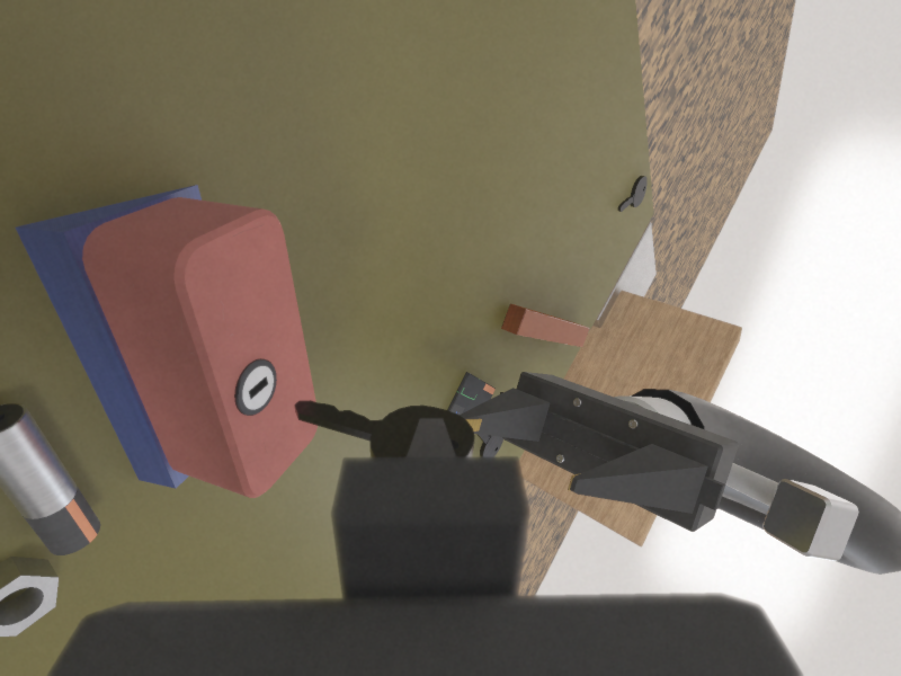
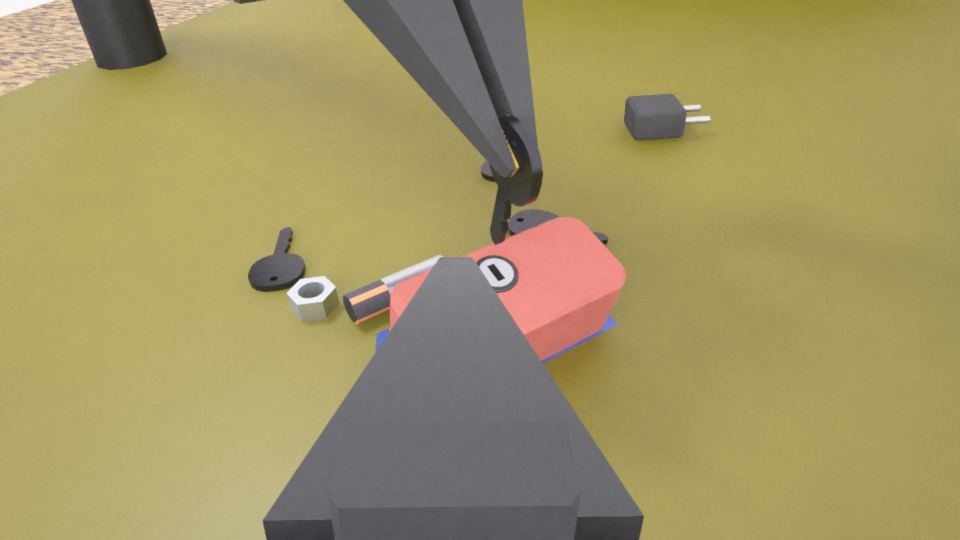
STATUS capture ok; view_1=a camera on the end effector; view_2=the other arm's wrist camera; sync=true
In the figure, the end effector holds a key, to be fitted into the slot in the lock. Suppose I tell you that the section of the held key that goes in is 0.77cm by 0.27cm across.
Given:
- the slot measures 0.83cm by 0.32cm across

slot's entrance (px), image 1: [258, 387]
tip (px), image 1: [297, 406]
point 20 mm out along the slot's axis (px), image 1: [313, 402]
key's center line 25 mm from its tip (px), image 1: [373, 428]
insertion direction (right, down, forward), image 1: [-0.93, -0.19, 0.31]
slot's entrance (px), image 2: [496, 272]
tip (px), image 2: [496, 242]
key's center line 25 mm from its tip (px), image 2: [506, 194]
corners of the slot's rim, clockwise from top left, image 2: [486, 266], [493, 263], [505, 278], [498, 281]
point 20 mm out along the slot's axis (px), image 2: [503, 238]
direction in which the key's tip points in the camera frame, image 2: [-0.11, 0.60, 0.79]
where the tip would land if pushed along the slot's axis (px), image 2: [491, 268]
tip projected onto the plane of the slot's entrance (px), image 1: [253, 394]

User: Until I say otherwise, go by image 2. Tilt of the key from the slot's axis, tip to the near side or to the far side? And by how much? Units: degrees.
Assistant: 1° to the far side

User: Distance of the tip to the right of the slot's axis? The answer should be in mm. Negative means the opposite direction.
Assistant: -2

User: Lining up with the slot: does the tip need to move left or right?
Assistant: right

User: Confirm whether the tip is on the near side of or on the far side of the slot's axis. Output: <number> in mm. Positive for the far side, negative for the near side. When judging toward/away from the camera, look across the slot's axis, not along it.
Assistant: 1

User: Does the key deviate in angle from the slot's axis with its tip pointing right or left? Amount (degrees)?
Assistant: 0°

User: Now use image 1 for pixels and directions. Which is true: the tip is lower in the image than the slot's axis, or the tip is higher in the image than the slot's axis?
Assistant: lower

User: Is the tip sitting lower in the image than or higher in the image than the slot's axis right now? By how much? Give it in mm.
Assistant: 2 mm lower
